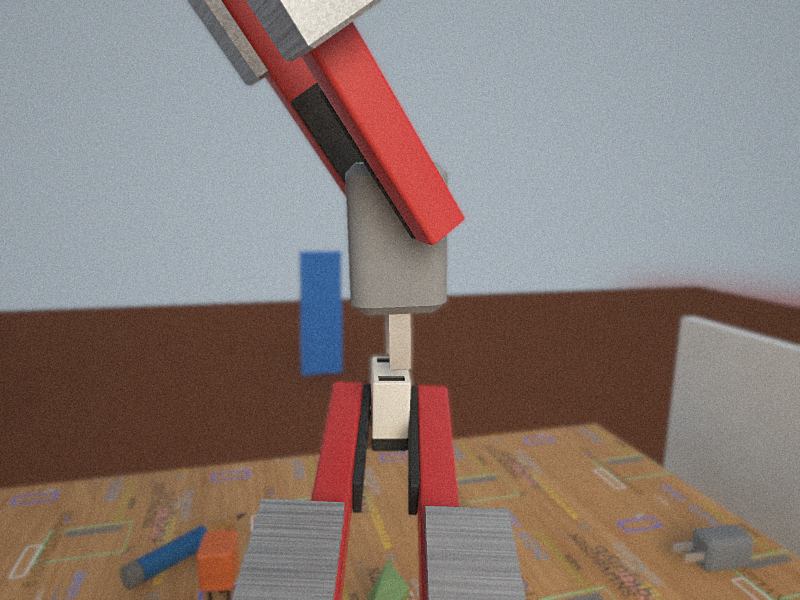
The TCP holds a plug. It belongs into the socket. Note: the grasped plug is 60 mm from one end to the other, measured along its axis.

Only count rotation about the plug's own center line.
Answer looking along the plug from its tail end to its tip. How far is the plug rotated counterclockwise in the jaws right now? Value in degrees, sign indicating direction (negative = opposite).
-18

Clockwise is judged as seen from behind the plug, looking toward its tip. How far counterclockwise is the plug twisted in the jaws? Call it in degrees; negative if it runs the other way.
-18

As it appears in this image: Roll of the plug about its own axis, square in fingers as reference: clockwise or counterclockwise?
Clockwise
